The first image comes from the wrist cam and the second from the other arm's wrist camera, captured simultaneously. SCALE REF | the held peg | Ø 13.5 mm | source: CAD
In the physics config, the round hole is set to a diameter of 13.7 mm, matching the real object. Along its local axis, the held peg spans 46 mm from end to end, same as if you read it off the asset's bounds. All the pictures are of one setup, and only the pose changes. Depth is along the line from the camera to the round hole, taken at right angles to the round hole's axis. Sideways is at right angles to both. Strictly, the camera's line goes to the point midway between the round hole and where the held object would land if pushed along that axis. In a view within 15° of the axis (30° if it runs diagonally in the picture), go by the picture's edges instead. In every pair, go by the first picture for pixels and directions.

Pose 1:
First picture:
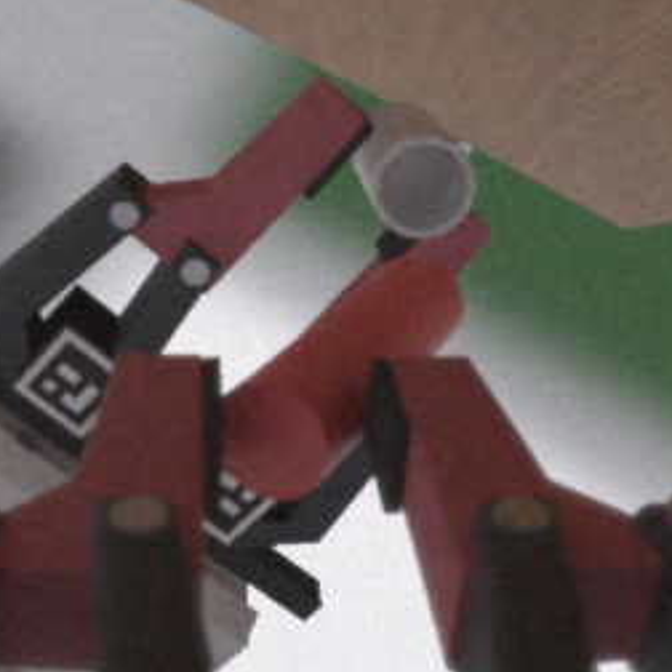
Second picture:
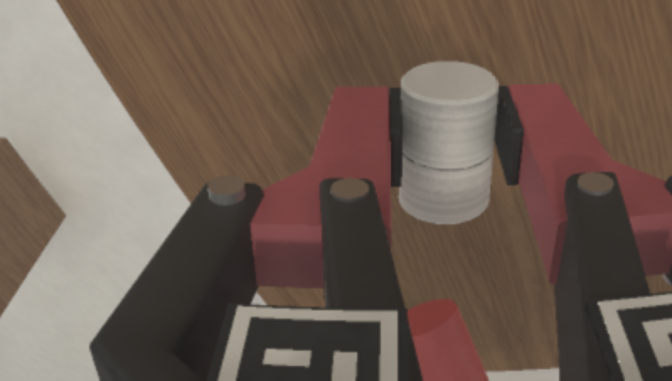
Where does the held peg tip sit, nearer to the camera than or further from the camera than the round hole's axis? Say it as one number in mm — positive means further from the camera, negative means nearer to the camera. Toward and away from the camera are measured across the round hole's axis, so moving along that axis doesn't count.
7
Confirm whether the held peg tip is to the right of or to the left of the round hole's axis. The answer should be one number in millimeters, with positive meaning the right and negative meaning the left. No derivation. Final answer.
-9
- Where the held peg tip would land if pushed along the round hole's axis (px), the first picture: (393, 251)
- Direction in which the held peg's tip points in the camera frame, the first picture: [0.55, -0.26, 0.79]

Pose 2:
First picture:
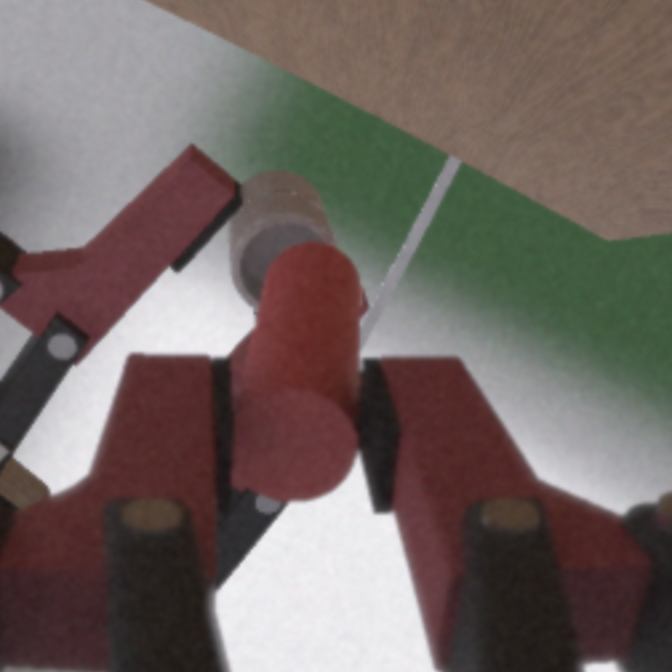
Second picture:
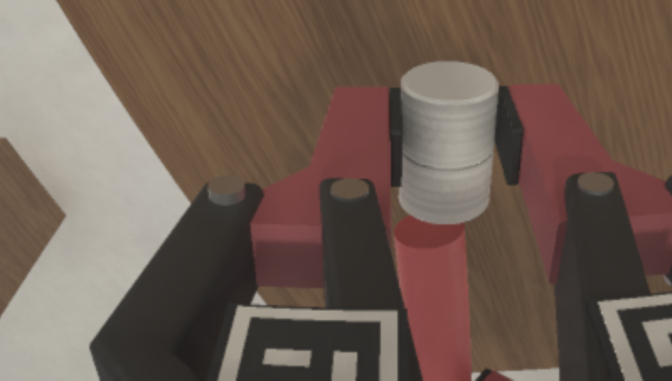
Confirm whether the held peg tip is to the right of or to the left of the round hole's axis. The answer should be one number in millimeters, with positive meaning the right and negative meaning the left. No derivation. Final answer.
3
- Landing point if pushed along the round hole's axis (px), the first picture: (307, 265)
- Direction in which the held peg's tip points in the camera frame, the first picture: [0.20, -0.31, 0.93]

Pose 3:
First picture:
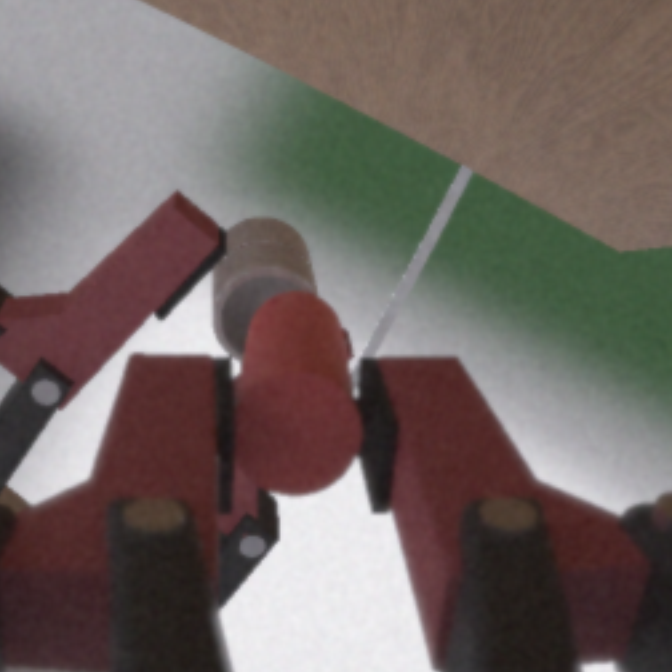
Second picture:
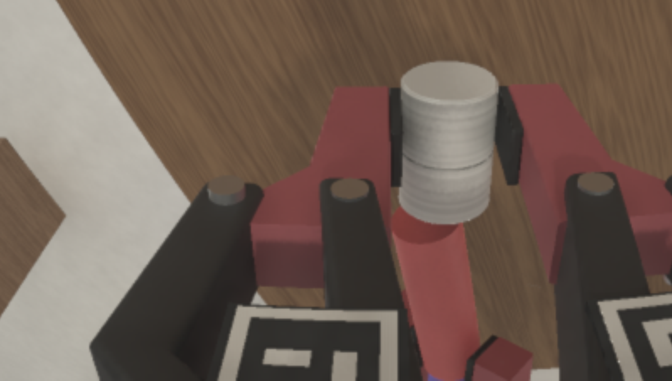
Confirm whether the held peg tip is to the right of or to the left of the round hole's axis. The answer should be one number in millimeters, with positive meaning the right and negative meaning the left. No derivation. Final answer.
4
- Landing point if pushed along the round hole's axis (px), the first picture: (292, 320)
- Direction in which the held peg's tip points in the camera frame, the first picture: [0.15, -0.12, 0.98]

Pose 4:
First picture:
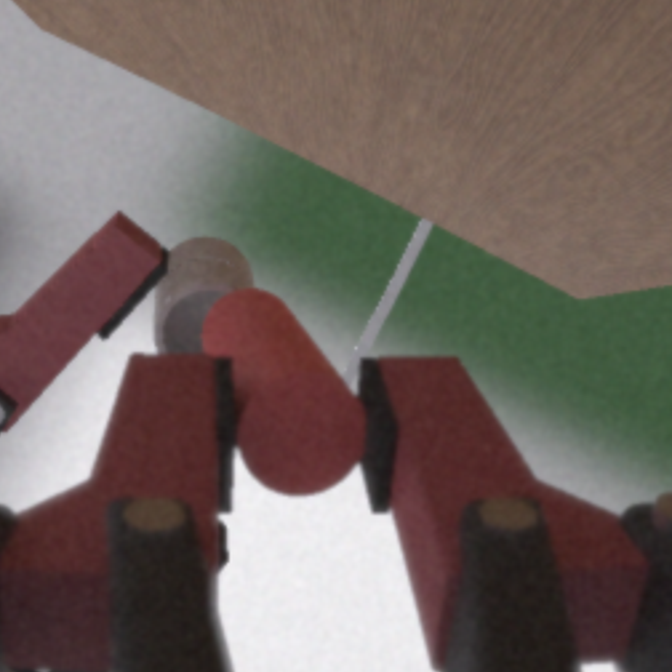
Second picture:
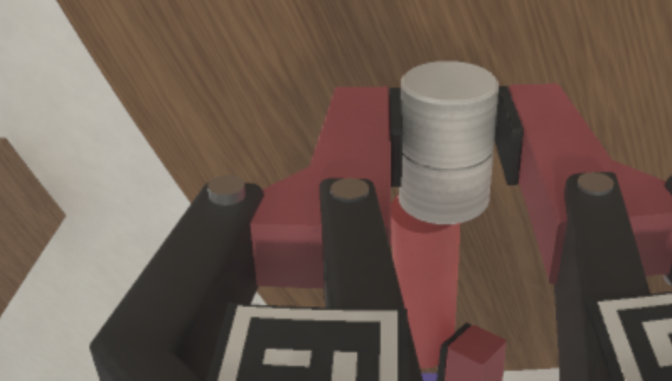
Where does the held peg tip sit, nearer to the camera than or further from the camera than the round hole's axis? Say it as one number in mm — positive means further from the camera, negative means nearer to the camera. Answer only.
-1
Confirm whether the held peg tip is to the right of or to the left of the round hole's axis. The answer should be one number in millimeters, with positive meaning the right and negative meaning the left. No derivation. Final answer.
6
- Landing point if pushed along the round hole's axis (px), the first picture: (246, 320)
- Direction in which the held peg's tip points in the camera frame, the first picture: [-0.01, -0.13, 0.99]
